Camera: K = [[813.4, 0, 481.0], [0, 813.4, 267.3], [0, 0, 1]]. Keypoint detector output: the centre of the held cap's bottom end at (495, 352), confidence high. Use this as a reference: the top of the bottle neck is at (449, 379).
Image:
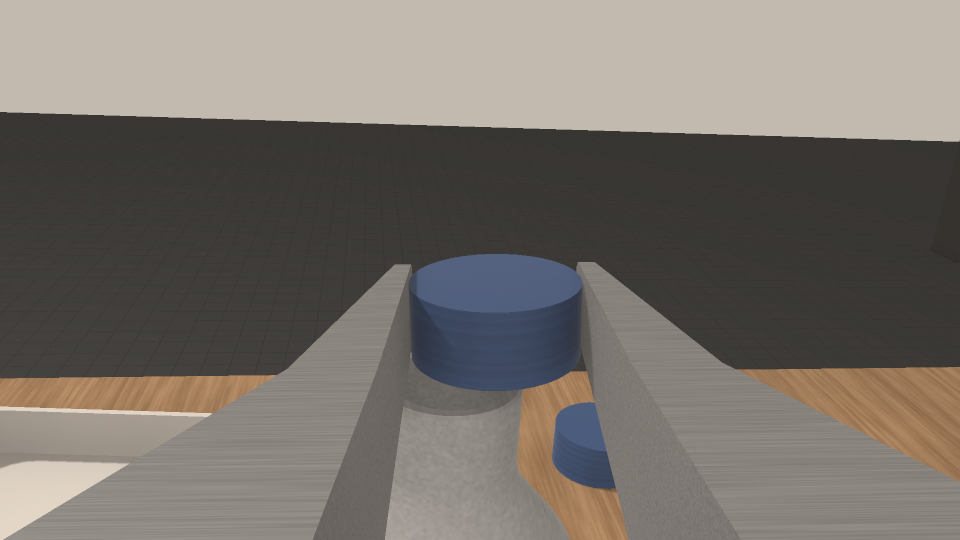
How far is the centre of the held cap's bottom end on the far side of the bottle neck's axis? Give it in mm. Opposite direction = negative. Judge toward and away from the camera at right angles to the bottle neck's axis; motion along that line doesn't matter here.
3.6

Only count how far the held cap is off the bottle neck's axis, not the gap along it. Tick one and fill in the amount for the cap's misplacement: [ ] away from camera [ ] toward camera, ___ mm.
Away from camera, 3.6 mm

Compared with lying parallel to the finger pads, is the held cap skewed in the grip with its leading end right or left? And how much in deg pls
0°

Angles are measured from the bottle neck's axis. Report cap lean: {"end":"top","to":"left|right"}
{"end":"top","to":"left"}

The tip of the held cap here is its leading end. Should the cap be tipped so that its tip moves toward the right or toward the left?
Its tip should move toward the left.

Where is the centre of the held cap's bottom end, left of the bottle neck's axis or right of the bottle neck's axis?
right

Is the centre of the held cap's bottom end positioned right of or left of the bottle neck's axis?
right

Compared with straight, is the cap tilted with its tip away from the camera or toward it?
It's tilted with its tip toward the camera.

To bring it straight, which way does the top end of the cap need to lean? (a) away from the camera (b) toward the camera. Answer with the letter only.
b
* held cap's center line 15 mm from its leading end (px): (495, 283)
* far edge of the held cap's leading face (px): (495, 320)
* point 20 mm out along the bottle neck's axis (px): (454, 287)
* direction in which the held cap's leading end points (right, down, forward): [0.01, 0.95, 0.32]
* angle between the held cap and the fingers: 90°
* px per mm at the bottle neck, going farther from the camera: 2.4
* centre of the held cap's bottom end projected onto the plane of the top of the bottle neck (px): (494, 373)
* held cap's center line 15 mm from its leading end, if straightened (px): (500, 284)
